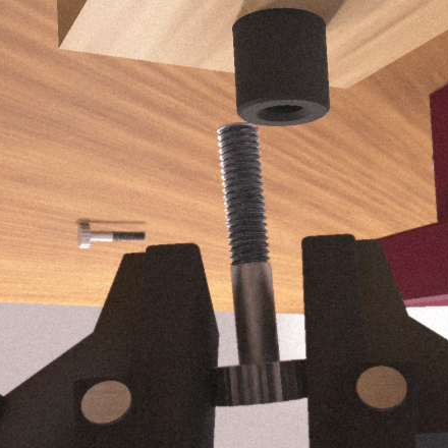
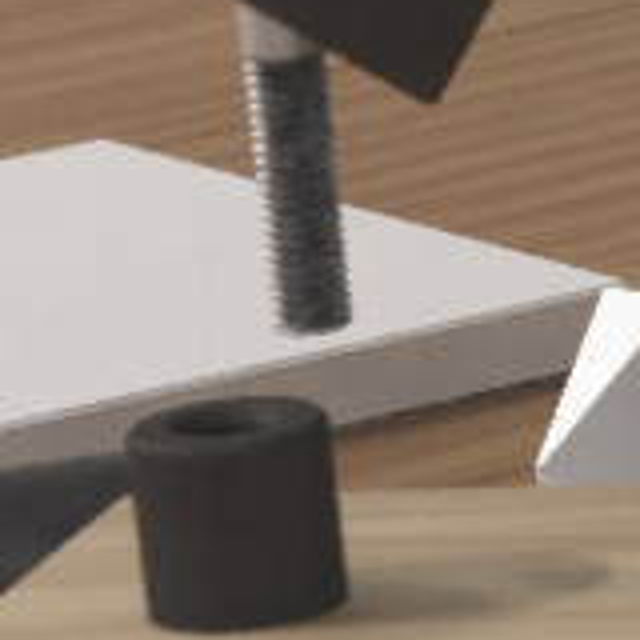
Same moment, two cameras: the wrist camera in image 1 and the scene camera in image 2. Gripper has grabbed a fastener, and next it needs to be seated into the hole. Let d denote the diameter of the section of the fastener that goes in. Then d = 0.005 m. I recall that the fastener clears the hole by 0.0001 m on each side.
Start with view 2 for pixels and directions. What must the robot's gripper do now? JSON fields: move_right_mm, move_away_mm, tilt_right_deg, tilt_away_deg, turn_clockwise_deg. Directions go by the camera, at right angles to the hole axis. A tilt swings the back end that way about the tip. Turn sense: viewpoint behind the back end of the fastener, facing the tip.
{"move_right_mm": -5.7, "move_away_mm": -6.5, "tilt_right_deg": -1, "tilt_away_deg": 2, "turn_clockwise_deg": 0}

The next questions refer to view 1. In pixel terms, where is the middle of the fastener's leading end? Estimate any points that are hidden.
(237, 127)

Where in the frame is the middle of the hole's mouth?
(283, 113)

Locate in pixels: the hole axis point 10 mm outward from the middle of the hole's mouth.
(287, 191)

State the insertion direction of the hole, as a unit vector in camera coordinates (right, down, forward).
[-0.05, -1.00, 0.05]

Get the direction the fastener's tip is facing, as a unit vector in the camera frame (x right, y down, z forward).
[-0.10, -0.99, 0.05]

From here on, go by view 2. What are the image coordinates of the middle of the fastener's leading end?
(313, 326)

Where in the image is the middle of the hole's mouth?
(225, 420)

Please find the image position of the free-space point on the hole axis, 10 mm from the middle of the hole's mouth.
(205, 251)

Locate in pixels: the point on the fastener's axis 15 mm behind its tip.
(287, 75)

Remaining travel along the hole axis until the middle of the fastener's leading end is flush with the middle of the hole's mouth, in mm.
3.5 mm

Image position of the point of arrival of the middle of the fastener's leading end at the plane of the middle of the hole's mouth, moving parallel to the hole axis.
(320, 383)

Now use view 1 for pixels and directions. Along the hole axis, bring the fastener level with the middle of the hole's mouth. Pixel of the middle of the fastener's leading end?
(236, 99)
